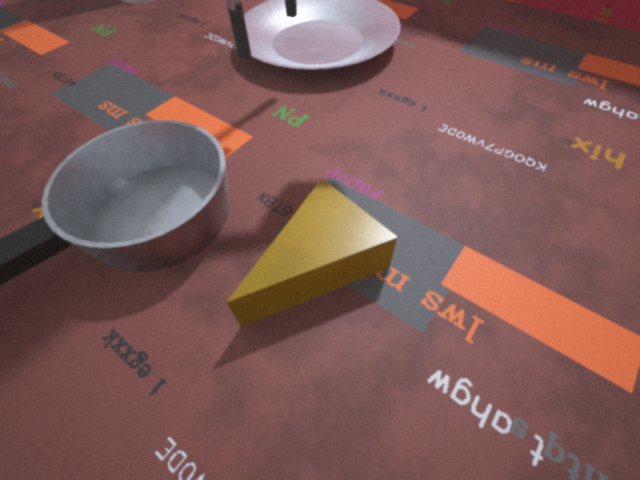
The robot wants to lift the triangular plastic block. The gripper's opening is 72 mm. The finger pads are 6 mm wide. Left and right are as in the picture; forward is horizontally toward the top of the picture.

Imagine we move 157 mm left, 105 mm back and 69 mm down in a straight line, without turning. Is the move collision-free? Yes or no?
No
